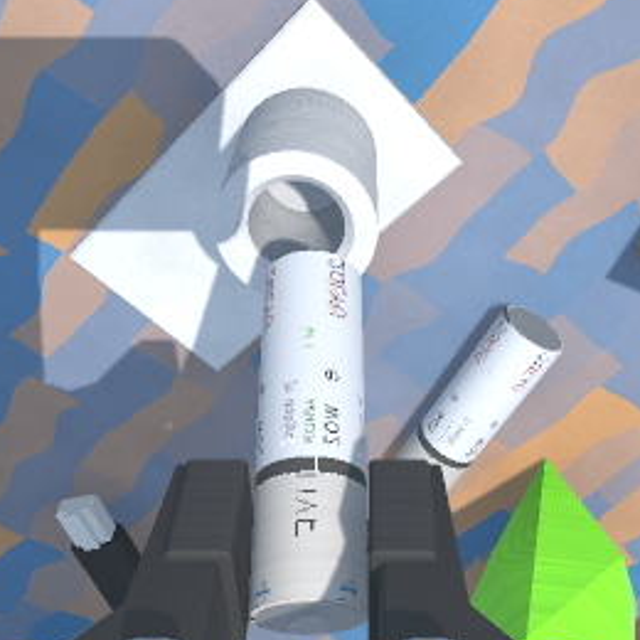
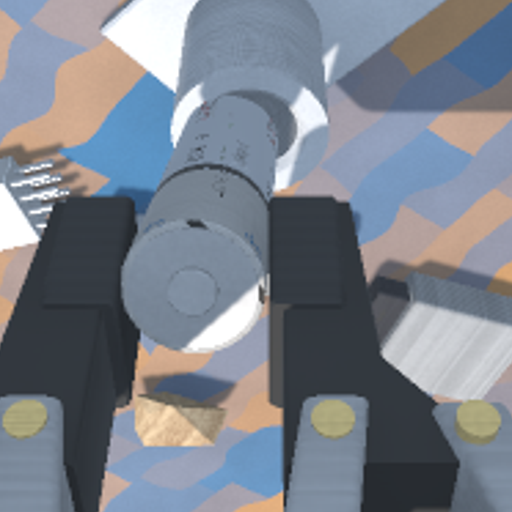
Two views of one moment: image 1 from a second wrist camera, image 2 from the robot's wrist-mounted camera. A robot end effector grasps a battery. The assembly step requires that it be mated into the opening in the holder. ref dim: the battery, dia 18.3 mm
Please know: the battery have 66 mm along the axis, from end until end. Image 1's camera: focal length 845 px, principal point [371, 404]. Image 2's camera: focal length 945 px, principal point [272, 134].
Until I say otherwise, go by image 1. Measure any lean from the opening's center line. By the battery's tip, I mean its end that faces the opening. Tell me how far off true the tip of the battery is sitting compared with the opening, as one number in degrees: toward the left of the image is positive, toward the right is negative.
5.1°
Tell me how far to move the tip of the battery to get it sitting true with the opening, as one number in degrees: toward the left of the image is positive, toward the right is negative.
-5.1°
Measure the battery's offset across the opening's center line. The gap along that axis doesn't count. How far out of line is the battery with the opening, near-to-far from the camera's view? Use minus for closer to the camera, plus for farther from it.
+5.0 mm
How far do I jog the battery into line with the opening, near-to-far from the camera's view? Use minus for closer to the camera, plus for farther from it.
-5.0 mm
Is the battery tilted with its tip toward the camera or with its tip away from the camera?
It's tilted 21.3° with its tip toward the camera.
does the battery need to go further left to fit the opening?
yes
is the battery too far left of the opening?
no
